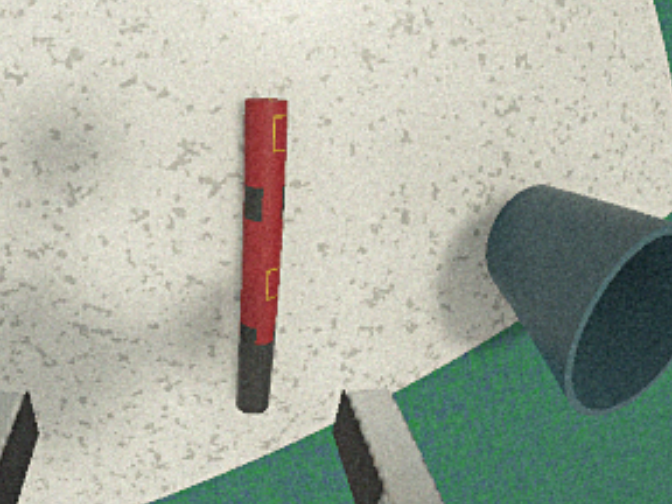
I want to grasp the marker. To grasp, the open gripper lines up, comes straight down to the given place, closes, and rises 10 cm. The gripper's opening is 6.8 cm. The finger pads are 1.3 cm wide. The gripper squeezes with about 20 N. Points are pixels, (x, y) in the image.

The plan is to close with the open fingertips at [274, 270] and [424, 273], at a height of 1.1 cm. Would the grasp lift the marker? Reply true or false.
false
